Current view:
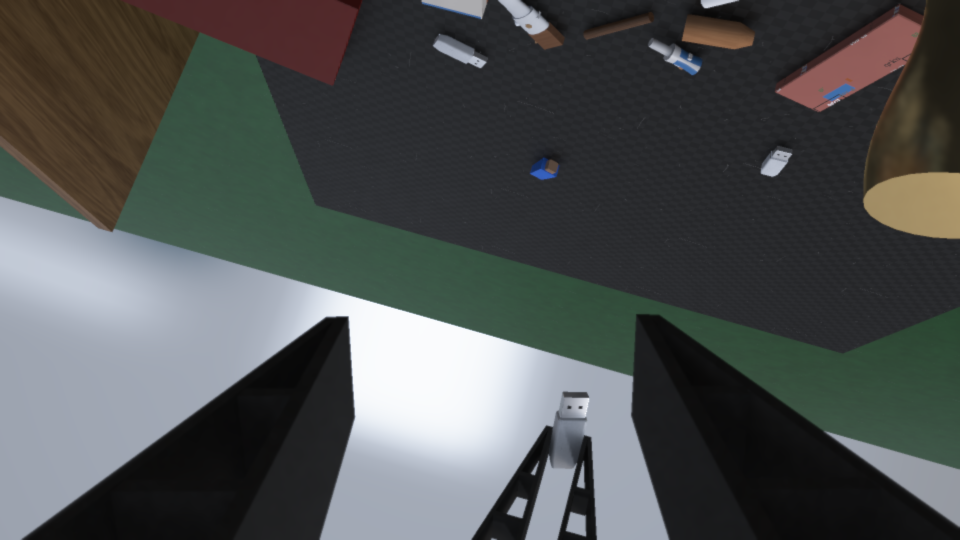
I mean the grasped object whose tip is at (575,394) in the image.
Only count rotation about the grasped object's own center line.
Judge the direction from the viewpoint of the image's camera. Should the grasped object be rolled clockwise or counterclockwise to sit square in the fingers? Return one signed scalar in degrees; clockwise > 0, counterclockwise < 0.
23
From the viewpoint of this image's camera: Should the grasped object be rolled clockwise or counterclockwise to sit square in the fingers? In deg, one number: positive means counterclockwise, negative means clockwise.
-23
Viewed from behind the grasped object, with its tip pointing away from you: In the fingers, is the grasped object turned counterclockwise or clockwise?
Clockwise
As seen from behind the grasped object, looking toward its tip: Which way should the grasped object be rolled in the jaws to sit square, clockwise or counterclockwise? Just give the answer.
Counterclockwise
